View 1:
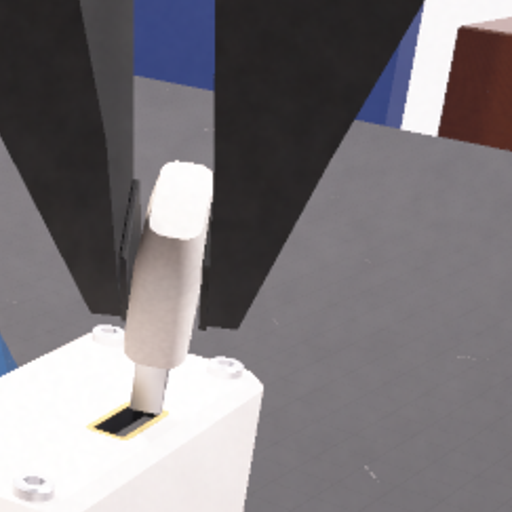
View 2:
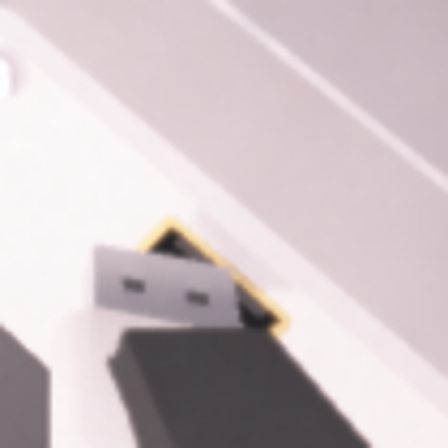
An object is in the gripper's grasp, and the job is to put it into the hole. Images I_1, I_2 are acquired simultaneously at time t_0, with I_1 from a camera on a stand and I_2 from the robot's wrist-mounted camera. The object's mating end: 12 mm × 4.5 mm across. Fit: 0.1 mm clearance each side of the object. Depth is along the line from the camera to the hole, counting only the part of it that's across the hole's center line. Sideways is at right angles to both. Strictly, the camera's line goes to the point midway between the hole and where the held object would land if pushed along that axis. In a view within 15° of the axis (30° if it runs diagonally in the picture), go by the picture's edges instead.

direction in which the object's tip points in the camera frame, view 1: [0.03, 0.67, 0.74]
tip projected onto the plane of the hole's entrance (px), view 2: (179, 248)
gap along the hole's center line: 4.9 mm
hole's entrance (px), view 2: (211, 285)
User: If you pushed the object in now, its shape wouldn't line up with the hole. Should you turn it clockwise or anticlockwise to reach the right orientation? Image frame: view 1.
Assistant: Turn it clockwise.
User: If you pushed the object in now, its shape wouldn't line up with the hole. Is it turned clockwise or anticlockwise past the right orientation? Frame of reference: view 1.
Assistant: It's turned anticlockwise past it.
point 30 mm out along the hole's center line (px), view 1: (156, 209)
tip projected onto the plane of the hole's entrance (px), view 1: (147, 413)
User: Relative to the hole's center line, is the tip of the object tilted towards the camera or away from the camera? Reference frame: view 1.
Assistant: away
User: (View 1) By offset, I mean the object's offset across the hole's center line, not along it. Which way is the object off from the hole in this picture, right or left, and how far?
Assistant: Right, 2.4 mm
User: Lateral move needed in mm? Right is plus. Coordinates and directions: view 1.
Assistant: -2.4 mm
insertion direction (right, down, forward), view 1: [-0.06, 0.93, 0.36]
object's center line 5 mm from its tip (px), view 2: (159, 307)
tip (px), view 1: (151, 380)
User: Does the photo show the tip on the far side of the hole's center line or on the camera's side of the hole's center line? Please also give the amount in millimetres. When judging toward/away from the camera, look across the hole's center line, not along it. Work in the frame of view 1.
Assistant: 3.5 mm to the far side
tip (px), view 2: (156, 273)
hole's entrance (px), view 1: (128, 420)
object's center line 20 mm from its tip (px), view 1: (168, 278)
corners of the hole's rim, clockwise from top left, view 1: (91, 428), (133, 403), (164, 412), (123, 438)
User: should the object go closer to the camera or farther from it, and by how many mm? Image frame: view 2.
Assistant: farther from the camera, 0.9 mm
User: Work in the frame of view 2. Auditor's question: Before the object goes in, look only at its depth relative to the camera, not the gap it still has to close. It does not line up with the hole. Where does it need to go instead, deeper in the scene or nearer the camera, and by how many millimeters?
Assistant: Deeper in the scene, 0.9 mm
